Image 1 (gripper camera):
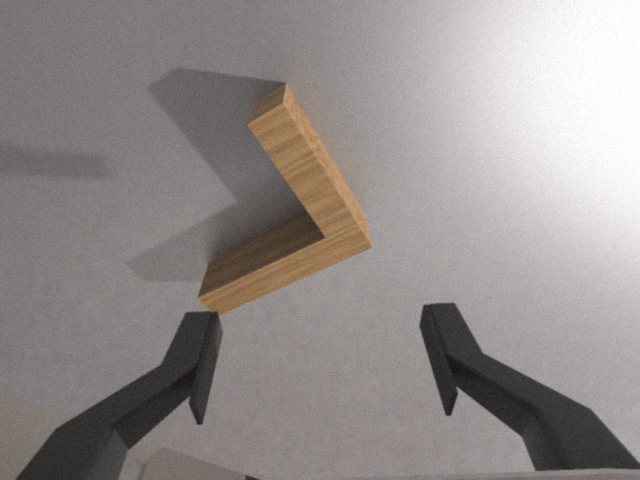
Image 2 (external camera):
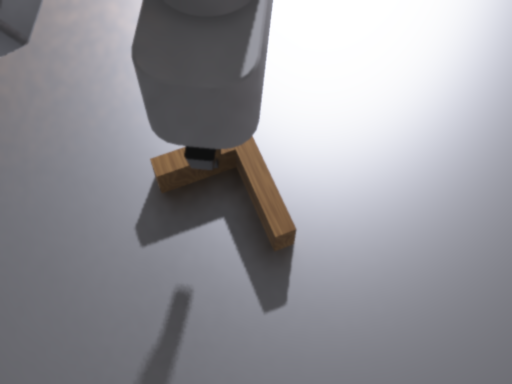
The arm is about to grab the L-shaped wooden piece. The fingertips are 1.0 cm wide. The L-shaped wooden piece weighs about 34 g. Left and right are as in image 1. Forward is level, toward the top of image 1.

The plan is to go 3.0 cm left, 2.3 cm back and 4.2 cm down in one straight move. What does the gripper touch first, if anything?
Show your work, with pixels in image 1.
Path of the gripper's tip: [320, 318] to [247, 283]
Height above the table: 8.0 cm to 3.8 cm
Nothing is in the way.
Answer: Nothing
